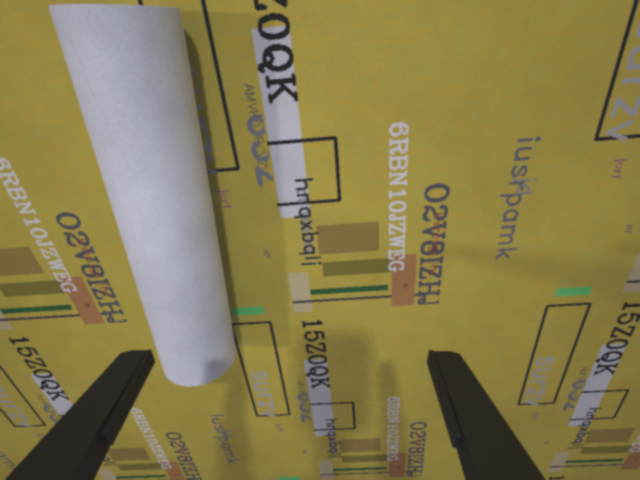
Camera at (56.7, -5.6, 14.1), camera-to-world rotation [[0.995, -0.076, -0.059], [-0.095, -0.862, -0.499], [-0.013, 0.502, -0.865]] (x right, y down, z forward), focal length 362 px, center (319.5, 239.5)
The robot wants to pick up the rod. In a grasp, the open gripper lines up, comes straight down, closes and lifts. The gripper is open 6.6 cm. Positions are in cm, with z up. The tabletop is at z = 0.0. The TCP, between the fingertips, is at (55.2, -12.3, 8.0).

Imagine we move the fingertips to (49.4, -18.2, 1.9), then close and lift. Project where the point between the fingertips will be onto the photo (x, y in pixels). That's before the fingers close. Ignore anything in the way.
(196, 351)

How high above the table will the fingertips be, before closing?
1.9 cm

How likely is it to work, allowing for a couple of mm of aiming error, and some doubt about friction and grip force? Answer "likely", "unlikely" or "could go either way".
likely

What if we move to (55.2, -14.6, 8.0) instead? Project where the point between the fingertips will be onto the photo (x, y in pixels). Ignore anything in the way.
(301, 416)

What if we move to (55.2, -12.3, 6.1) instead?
(295, 305)
